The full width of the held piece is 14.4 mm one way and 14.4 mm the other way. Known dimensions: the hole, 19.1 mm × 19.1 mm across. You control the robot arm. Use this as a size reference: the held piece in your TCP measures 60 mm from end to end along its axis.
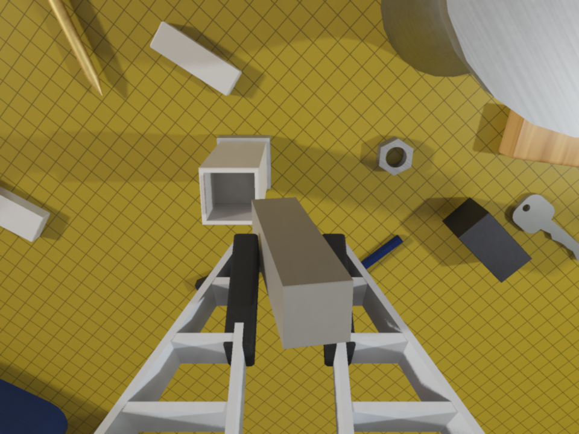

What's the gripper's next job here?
Tilt the held piece's back end 10° to the left and 3° away from the viewer, pivoting on its leading end. Move the held piece 16.8 mm to the left and 4.8 mm away from the viewer. Then guide it straight in.
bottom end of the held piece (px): [274, 219]
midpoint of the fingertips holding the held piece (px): [289, 246]
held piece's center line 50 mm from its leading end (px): [307, 291]
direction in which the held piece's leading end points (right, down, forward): [-0.18, -0.32, 0.93]
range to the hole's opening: 17.3 cm
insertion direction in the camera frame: [0.00, -0.33, 0.94]
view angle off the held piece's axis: 21°
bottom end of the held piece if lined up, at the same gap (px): [220, 219]
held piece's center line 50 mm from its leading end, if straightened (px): [266, 295]
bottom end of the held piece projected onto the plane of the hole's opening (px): [276, 196]
